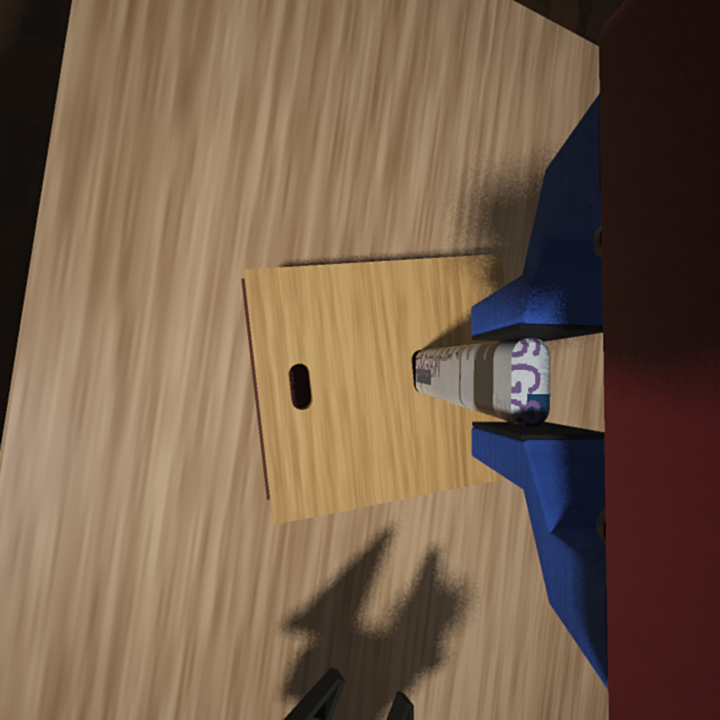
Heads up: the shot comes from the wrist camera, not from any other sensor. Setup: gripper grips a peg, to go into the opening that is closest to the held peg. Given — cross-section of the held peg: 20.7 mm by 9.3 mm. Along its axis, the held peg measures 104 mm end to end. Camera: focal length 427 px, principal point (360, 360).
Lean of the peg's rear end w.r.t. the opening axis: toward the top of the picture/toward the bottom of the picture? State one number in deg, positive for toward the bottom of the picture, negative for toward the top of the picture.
-1
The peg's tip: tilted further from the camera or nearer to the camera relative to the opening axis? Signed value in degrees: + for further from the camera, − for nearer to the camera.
9
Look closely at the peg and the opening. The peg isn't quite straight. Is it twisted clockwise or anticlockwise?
clockwise
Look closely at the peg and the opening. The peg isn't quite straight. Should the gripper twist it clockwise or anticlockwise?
anticlockwise
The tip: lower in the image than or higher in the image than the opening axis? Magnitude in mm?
higher, 0.1 mm
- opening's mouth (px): (422, 371)
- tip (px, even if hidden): (425, 371)
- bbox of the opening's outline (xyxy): [411, 349, 432, 393]
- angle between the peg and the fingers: 3°
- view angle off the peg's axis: 14°
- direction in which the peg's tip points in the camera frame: [-0.08, 0.00, 1.00]
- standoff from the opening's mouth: 4.2 mm
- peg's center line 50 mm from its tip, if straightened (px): (479, 380)
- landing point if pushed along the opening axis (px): (421, 371)
